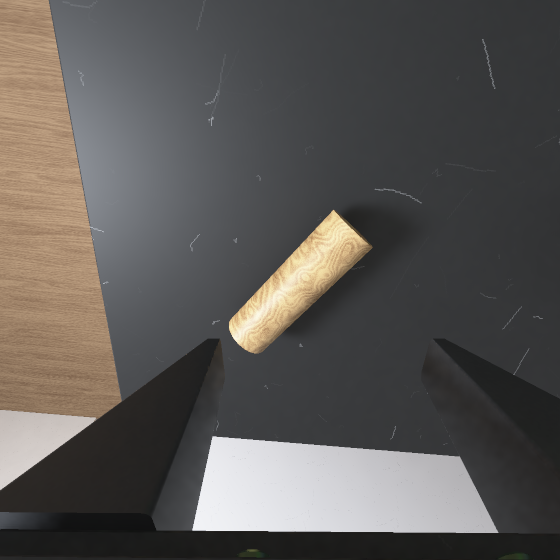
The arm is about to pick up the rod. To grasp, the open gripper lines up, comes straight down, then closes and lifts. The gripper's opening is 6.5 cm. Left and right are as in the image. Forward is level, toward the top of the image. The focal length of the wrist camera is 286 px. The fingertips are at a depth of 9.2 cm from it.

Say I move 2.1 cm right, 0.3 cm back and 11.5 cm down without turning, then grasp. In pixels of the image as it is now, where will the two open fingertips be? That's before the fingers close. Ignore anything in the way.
(285, 248) and (379, 248)

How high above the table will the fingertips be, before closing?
1.8 cm

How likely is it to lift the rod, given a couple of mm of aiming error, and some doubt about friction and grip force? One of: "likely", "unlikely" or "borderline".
borderline

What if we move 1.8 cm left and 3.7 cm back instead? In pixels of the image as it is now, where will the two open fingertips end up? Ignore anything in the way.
(183, 433) and (355, 433)

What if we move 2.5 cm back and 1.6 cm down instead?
(235, 378) and (394, 379)
